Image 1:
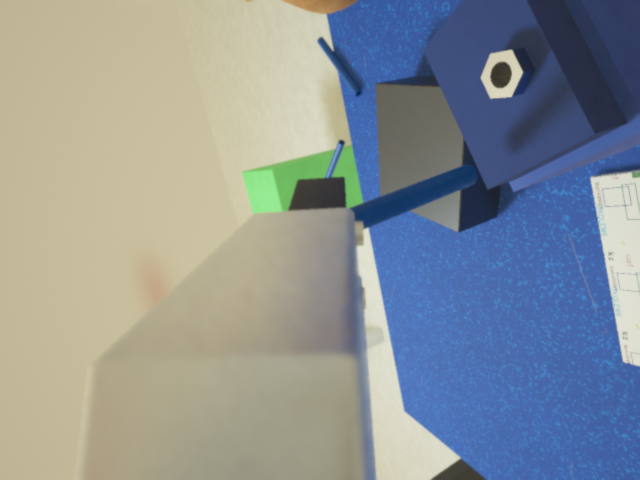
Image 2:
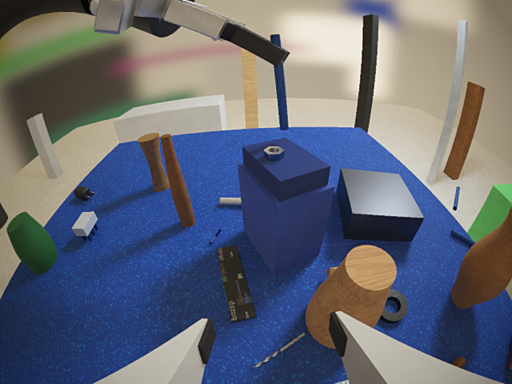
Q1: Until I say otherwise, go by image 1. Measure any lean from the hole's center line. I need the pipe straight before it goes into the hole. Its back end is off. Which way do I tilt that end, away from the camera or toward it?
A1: Away from the camera.
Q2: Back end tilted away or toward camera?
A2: toward
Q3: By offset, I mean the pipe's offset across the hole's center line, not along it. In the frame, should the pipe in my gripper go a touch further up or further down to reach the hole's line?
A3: up
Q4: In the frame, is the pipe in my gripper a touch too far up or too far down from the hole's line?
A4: down
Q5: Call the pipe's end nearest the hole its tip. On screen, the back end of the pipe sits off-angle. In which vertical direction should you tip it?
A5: Up
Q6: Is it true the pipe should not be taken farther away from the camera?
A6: Yes
